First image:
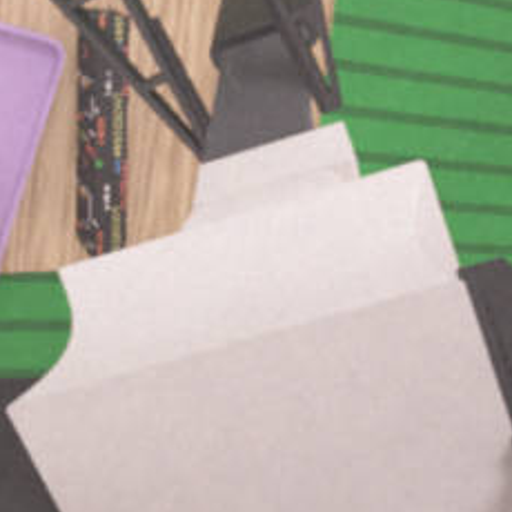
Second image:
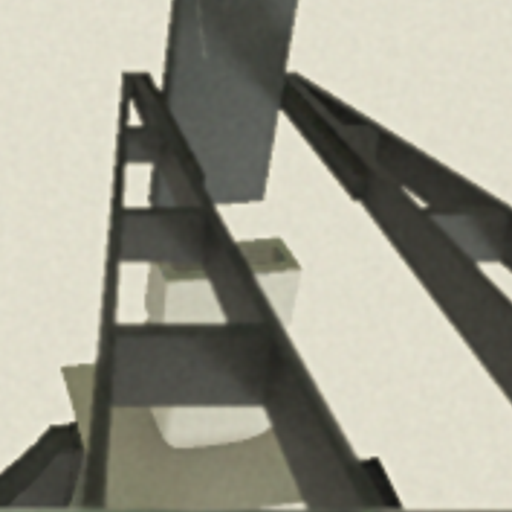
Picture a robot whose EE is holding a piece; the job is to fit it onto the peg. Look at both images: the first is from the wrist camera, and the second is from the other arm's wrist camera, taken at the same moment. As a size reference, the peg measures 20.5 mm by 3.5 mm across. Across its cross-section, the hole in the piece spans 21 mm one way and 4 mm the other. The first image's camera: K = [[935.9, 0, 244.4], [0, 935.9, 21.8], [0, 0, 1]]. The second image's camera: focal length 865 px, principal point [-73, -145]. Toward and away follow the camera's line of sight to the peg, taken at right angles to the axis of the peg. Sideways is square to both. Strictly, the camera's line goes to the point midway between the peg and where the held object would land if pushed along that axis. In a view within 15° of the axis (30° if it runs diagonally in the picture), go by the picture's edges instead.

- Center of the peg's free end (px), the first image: [258, 150]
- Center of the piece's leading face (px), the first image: [277, 163]
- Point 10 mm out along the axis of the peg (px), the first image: [256, 176]
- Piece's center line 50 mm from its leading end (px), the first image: [279, 370]
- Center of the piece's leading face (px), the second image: [226, 258]
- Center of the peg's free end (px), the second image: [206, 198]
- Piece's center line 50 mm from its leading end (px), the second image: [191, 457]
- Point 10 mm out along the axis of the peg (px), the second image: [199, 245]
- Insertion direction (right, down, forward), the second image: [0.01, -0.95, -0.33]
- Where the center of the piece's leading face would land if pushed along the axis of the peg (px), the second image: [234, 204]
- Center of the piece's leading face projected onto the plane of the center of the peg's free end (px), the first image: [277, 134]
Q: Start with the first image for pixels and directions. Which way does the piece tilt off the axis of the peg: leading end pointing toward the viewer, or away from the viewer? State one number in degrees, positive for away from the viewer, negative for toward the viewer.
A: -1
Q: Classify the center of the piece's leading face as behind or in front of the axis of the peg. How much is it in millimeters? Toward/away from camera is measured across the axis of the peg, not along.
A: In front, 3 mm
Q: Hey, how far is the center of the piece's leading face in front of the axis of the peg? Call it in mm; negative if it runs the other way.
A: 3
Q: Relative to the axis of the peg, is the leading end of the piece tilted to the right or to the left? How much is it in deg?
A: Left, 1 degree
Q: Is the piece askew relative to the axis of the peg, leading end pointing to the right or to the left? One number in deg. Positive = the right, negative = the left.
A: -1
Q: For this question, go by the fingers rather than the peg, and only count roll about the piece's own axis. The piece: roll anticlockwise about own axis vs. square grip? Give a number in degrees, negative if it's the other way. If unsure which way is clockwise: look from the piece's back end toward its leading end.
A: 0
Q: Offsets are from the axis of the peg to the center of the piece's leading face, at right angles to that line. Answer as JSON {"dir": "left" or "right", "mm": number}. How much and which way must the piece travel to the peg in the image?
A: {"dir": "left", "mm": 3}
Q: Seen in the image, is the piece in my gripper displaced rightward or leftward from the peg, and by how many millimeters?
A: Rightward, 3 mm
